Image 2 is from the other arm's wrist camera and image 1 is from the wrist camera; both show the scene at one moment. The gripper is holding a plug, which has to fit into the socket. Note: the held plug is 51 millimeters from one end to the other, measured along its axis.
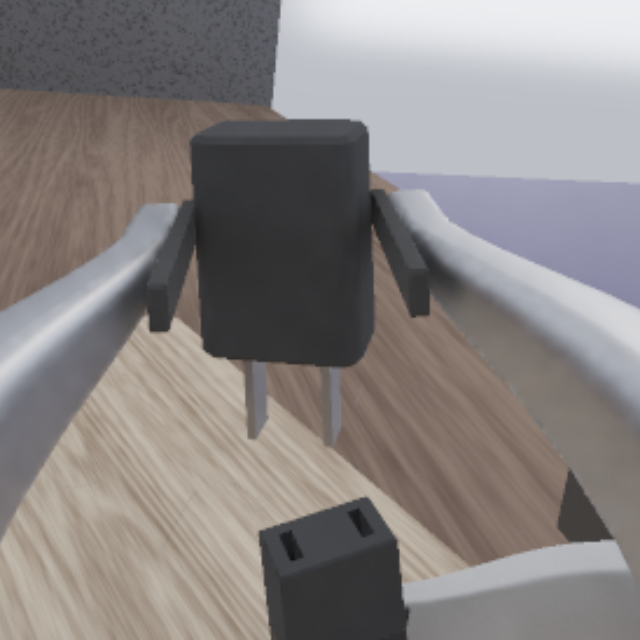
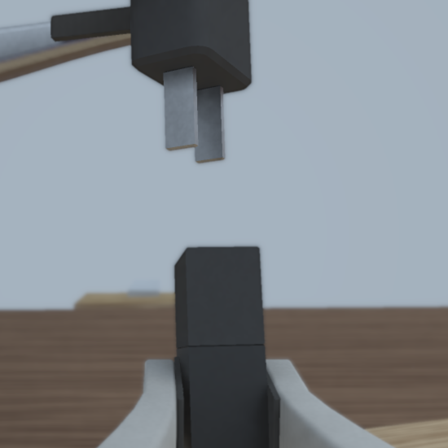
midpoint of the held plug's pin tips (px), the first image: (295, 434)
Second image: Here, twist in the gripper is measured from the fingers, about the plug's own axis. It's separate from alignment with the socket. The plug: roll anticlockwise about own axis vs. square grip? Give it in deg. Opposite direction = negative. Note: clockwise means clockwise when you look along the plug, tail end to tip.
-17
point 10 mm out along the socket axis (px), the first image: (320, 479)
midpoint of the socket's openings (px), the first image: (326, 533)
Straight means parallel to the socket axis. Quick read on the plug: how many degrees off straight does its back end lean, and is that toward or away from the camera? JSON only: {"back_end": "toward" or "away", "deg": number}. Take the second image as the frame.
{"back_end": "toward", "deg": 3}
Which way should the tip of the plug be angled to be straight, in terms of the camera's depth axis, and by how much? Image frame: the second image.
Toward the camera, 3°
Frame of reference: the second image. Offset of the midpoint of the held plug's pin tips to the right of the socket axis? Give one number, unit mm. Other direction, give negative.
-2.6
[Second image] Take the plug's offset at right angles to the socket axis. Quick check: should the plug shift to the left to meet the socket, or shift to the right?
It should shift to the right.
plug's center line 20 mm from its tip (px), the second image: (193, 58)
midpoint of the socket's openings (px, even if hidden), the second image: (213, 255)
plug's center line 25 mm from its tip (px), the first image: (288, 286)
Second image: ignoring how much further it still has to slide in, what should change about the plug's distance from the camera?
make it closer
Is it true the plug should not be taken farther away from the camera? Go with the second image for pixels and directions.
Yes
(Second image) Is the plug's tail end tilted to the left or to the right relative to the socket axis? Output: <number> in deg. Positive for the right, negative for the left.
0
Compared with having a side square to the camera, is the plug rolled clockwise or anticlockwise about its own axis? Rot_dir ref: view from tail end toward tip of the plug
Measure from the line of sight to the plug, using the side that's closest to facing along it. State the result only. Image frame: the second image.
clockwise
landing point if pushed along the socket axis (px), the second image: (200, 258)
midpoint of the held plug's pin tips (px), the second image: (196, 155)
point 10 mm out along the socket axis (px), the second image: (211, 202)
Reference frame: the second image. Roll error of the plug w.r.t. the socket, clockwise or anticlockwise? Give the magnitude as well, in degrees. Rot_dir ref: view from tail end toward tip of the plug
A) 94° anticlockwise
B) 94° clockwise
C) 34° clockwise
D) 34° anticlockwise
C
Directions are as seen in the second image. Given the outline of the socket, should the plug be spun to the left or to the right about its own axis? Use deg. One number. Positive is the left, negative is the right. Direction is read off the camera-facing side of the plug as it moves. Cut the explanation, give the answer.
-34
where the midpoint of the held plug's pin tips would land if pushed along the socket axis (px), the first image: (307, 548)
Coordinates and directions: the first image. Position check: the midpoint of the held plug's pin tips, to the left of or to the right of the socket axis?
left
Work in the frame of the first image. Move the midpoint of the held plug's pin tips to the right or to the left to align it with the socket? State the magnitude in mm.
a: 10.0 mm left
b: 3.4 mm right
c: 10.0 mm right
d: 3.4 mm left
b
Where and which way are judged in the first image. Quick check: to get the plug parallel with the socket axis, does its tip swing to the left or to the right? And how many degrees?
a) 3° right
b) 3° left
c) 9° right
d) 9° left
a
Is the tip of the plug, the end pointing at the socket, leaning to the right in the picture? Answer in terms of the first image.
No
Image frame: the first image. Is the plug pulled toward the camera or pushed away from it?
pulled
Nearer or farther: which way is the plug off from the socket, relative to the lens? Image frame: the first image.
Nearer
